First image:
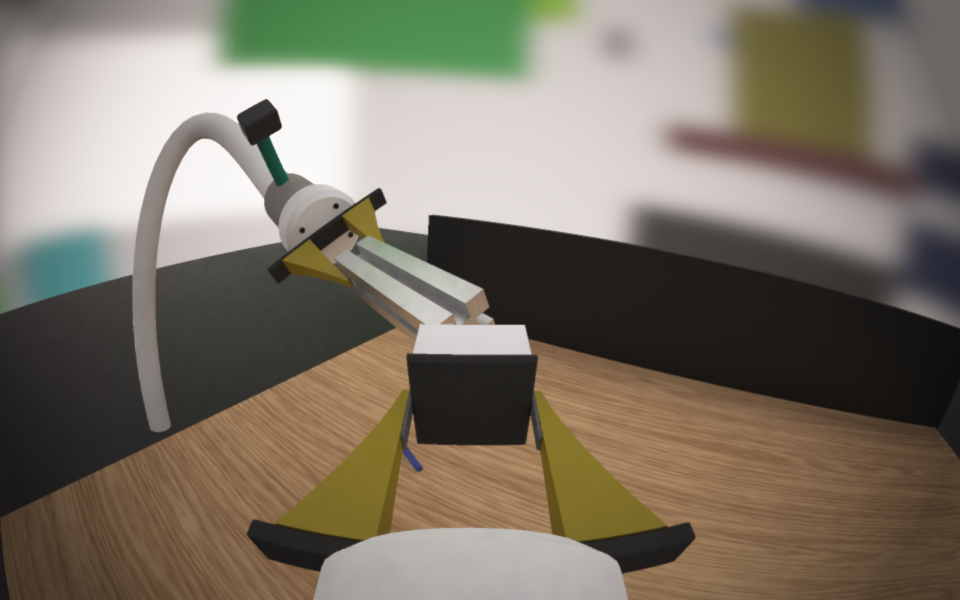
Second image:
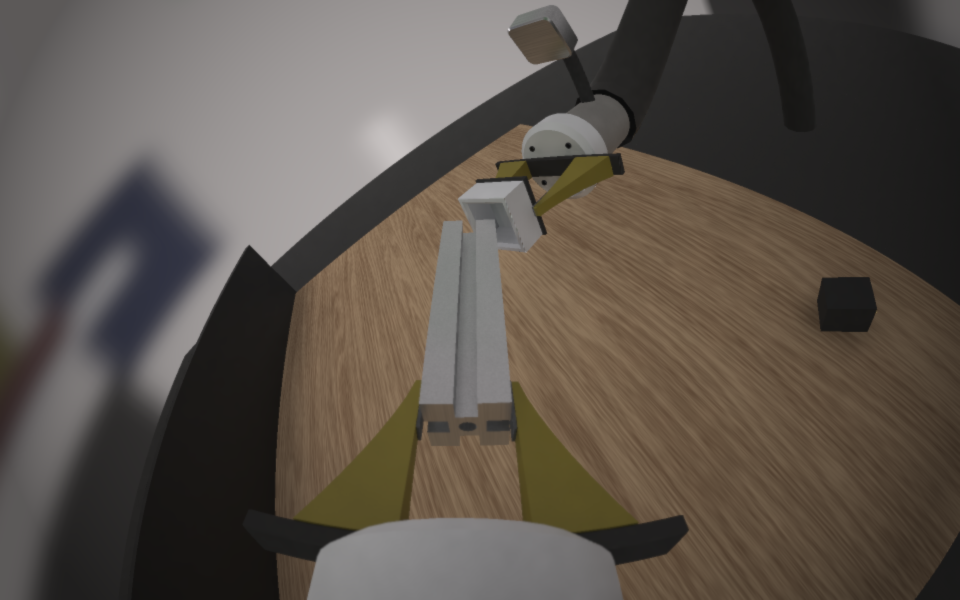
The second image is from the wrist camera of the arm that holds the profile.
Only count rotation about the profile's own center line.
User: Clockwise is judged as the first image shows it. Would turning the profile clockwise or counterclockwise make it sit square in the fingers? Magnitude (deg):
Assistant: counterclockwise, 4 deg
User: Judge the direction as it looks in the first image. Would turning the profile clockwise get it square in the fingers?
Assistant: no
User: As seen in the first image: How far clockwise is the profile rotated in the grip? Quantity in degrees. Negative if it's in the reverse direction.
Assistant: +4
